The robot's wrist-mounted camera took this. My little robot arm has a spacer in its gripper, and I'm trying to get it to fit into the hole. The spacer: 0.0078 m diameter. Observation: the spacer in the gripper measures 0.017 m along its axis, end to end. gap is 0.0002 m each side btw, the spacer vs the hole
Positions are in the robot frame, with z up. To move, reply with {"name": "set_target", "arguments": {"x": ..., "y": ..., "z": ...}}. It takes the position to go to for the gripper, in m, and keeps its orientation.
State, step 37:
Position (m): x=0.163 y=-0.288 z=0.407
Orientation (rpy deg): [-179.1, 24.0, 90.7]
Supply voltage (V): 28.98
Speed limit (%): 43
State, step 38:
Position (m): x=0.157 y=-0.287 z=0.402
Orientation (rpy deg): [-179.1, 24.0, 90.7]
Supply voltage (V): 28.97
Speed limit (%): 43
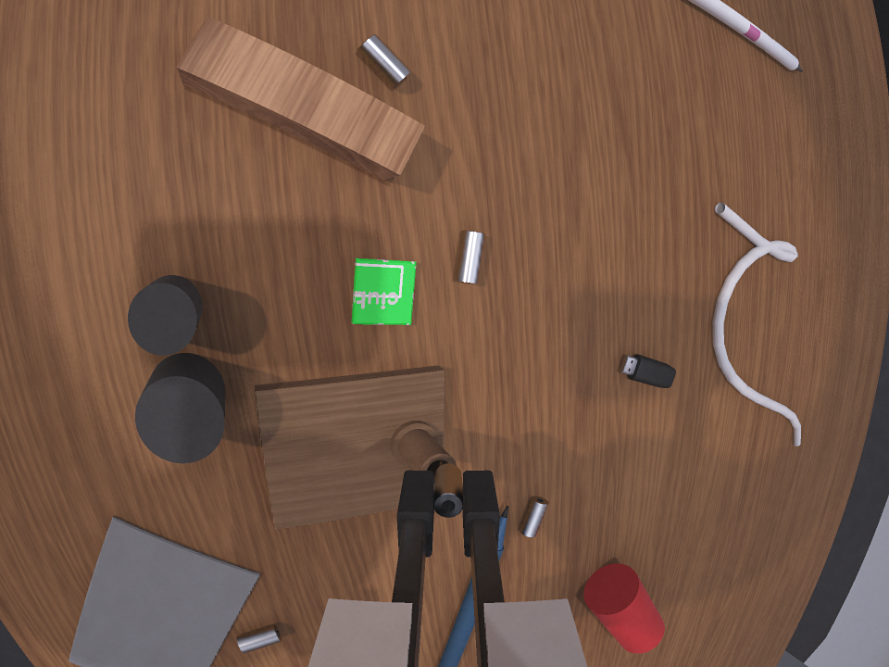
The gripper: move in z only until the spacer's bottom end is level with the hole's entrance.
{"name": "set_target", "arguments": {"x": 0.157, "y": -0.287, "z": 0.395}}

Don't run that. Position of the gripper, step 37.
x=0.163 y=-0.288 z=0.407

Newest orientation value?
[-179.1, 24.0, 90.7]

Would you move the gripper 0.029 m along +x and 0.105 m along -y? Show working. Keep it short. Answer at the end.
Now at x=0.157 y=-0.287 z=0.402
Move by x=0.029 y=-0.105 z=0.000
x: 0.157 + 0.029 = 0.186
y: -0.287 - 0.105 = -0.392
z: 0.402 + 0.000 = 0.402
Answer: {"name": "set_target", "arguments": {"x": 0.186, "y": -0.392, "z": 0.402}}
